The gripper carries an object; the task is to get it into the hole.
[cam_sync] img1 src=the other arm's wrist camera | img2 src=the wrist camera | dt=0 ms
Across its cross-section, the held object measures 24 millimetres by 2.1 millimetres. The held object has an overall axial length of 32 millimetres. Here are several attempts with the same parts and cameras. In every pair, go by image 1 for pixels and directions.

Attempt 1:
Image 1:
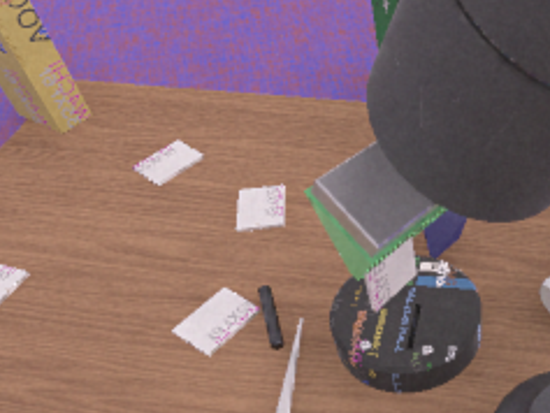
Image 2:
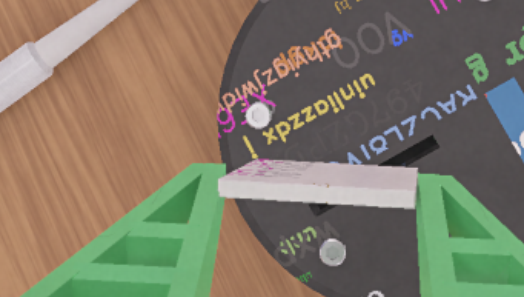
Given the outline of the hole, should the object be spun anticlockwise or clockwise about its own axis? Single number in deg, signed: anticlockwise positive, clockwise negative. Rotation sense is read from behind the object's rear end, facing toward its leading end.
32
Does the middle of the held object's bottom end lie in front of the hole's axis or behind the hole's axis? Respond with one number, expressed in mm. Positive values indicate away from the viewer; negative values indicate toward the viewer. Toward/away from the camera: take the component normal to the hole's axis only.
-1.7
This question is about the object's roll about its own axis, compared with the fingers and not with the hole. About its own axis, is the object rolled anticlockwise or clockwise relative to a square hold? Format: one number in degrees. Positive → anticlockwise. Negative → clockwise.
0
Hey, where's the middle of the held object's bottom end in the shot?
(394,291)
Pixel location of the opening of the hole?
(414,326)

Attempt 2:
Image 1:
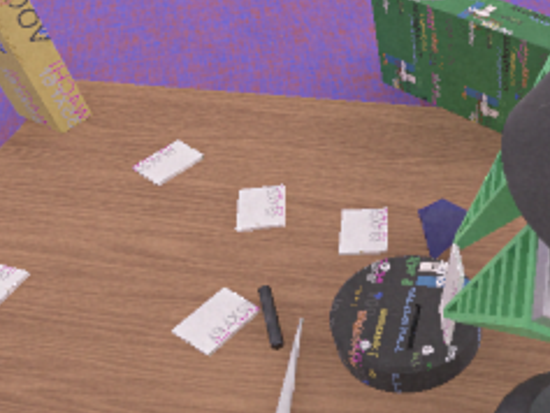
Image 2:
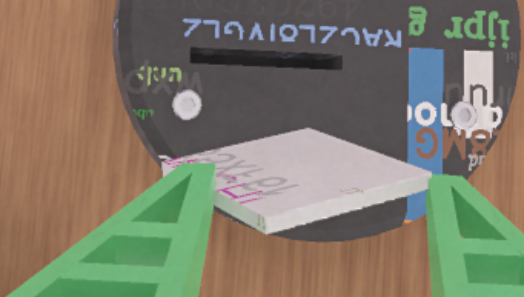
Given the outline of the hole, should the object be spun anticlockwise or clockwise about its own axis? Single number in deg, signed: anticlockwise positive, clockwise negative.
-12
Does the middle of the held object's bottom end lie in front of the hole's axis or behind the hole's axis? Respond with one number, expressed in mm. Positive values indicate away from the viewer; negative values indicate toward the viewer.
-8.8
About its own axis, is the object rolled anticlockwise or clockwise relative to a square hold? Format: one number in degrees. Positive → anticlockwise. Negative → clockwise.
8
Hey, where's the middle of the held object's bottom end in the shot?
(444,326)
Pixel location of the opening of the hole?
(414,326)

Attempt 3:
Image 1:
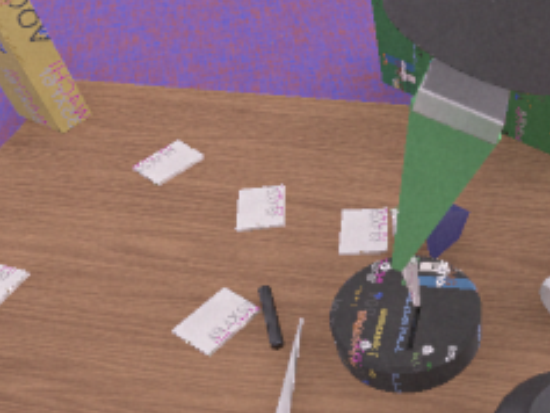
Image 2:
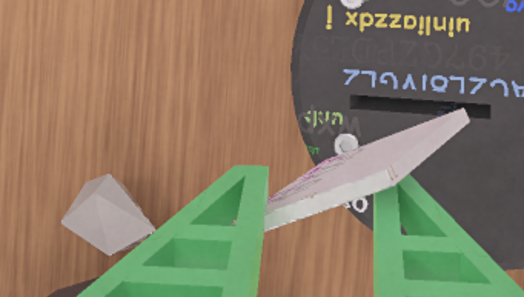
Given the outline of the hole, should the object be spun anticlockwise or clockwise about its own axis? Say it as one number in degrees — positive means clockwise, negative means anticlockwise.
26
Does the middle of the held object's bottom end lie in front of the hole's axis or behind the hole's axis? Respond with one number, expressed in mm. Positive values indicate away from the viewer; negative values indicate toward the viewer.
0.0
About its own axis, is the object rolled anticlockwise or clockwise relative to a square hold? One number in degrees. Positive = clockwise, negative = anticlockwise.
-28
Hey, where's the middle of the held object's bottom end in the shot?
(408,280)
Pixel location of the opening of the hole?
(414,326)

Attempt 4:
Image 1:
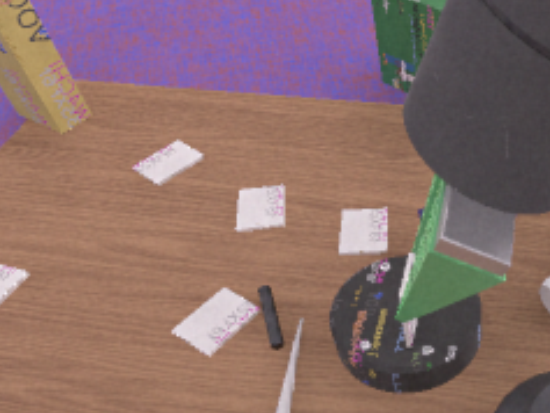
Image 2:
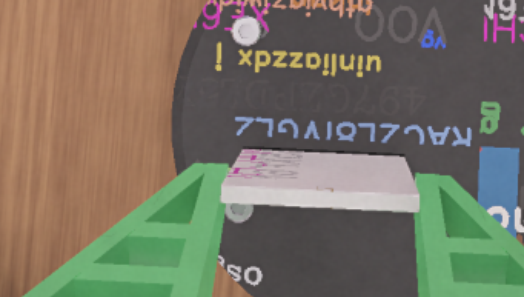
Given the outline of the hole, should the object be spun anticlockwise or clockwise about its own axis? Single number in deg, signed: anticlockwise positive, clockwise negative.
0
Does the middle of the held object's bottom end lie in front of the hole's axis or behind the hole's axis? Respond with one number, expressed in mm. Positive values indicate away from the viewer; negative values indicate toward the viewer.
0.0
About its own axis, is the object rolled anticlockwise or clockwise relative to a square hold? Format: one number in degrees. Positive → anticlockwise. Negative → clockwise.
0
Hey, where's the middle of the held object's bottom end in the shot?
(413,324)
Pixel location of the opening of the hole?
(414,326)

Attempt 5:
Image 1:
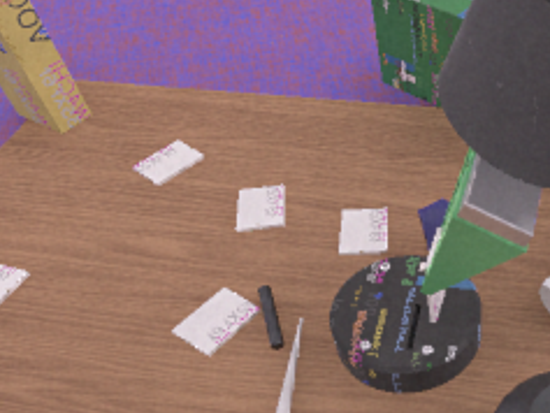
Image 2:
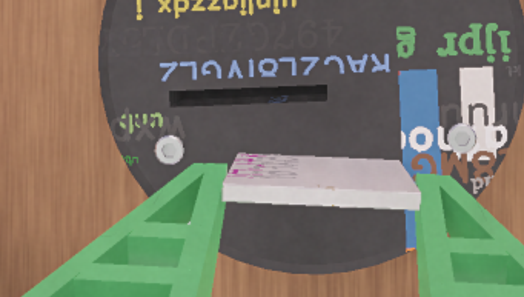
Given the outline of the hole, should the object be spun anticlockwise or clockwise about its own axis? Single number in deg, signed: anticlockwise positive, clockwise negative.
5
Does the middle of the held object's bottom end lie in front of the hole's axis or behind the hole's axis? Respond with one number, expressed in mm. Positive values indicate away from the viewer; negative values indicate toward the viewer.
7.8
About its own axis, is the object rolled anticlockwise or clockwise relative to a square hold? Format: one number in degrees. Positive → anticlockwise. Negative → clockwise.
0
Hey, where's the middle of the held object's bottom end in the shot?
(439,301)
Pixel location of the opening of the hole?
(414,326)
